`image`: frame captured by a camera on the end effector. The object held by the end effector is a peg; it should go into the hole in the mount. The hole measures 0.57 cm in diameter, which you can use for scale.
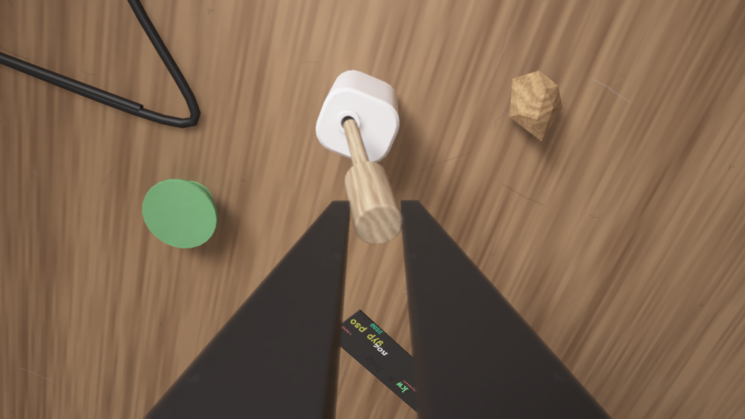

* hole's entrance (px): (348, 123)
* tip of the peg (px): (350, 126)
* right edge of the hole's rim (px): (355, 123)
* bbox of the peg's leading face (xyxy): [343, 119, 357, 132]
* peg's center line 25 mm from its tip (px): (359, 158)
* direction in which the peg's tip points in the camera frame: [-0.16, -0.55, 0.82]
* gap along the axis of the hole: 9.0 mm
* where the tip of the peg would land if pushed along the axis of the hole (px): (352, 119)
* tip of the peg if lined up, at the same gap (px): (346, 129)
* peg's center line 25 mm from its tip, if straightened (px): (345, 146)

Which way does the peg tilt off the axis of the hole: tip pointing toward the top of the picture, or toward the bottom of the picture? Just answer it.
up

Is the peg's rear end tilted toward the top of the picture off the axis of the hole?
no

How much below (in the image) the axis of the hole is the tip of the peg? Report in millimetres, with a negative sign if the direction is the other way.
-1.2

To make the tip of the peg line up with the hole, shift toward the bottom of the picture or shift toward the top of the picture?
down

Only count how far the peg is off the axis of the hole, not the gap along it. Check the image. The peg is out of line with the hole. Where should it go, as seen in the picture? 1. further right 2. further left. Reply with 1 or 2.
2

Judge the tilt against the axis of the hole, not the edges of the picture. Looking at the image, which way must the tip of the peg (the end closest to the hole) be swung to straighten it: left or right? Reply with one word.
right
